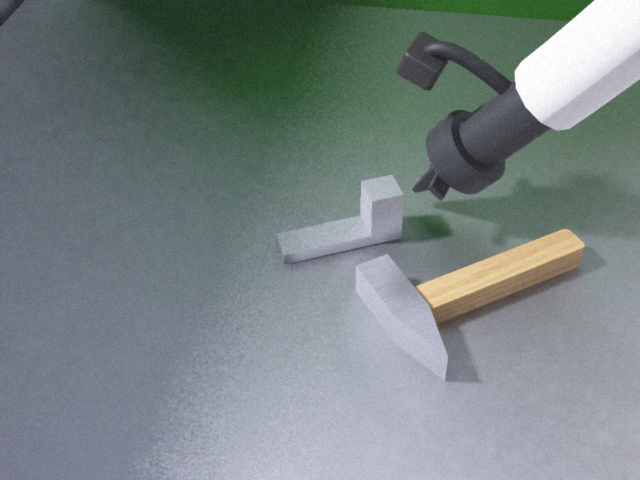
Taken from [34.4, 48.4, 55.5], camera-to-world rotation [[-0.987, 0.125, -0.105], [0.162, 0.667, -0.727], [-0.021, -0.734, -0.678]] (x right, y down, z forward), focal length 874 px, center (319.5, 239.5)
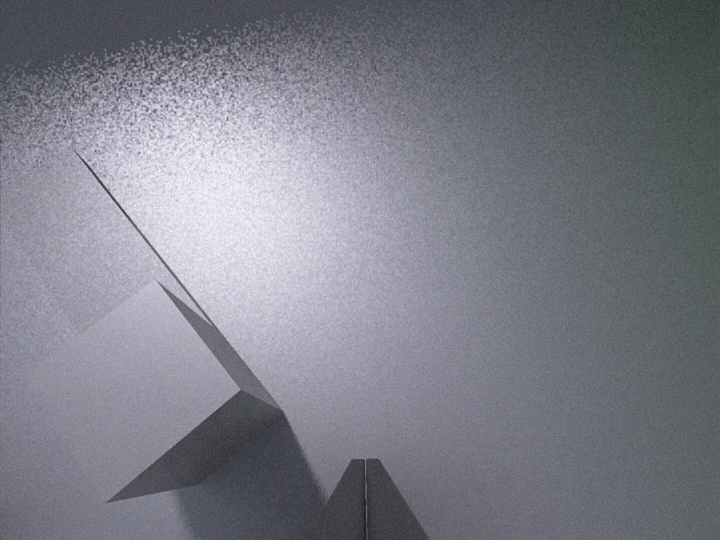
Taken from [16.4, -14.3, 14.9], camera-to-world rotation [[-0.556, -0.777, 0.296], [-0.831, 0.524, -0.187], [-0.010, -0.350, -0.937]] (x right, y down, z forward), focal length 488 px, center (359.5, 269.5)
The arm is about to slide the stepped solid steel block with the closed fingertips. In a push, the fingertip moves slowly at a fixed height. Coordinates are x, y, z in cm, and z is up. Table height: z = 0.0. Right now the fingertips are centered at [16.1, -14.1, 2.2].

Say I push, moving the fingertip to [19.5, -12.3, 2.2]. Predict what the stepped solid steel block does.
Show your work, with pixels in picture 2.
The push goes from [365, 466] to [233, 387].
In picture 2, it goes mostly left.
The center of mass is at [147, 340]. Projected to the push's height, it's at [142, 338].
The push's line passes through the center of mass.
Pushing left, through the center of mass, slides it with almost no turn.
Answer: It slides along with almost no turn.

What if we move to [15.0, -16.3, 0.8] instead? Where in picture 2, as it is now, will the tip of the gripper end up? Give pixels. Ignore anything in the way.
[455, 452]
